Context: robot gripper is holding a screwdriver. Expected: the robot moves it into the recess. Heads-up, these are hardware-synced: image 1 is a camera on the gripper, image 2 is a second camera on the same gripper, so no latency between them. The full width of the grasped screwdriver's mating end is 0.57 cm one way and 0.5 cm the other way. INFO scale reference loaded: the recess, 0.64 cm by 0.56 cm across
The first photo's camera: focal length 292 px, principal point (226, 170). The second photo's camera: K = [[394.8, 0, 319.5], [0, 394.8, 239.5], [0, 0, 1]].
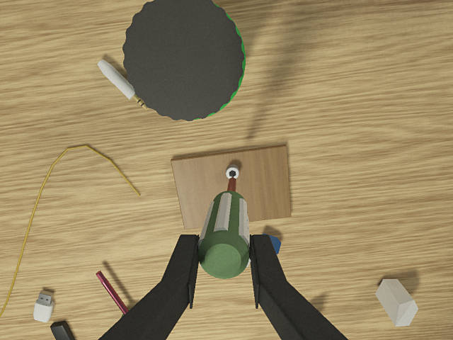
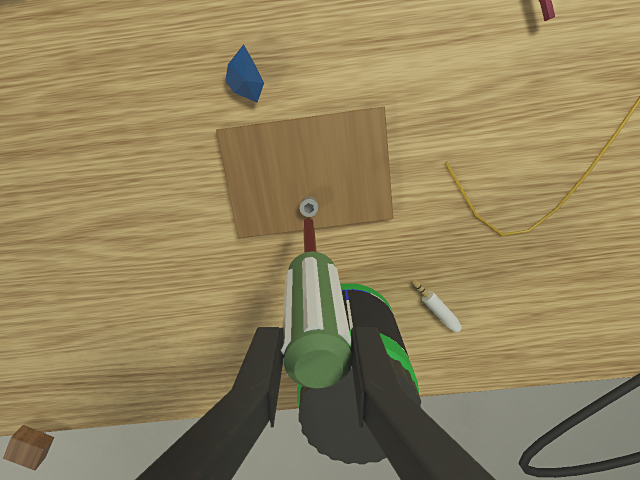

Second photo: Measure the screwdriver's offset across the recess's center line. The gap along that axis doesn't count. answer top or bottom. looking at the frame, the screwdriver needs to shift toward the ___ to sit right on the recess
top
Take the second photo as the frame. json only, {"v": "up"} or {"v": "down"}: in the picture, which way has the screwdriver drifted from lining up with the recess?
{"v": "down"}
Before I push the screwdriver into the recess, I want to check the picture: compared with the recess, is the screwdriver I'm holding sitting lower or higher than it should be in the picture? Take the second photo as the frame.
lower
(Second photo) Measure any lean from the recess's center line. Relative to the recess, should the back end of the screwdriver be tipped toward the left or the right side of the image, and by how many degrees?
Toward the left side, 3 degrees
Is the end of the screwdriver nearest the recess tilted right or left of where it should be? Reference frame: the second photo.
left
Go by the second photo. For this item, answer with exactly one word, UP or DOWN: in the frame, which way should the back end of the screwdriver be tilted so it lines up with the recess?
UP
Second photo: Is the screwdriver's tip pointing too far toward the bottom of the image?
No
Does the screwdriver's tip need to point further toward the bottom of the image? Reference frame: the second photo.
Yes
